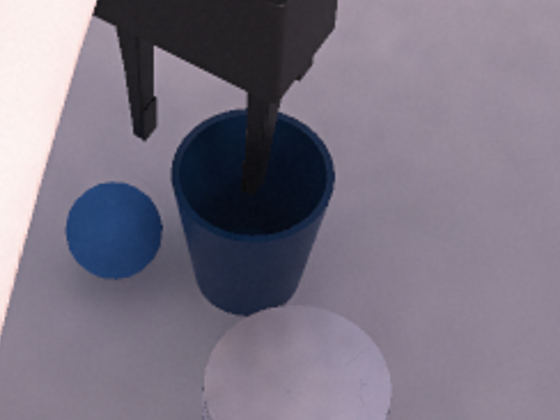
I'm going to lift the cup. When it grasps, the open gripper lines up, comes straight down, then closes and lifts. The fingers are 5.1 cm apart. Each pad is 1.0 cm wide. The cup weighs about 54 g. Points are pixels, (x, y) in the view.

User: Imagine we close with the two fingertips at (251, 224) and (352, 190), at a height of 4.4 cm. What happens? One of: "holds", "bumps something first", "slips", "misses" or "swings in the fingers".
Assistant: holds
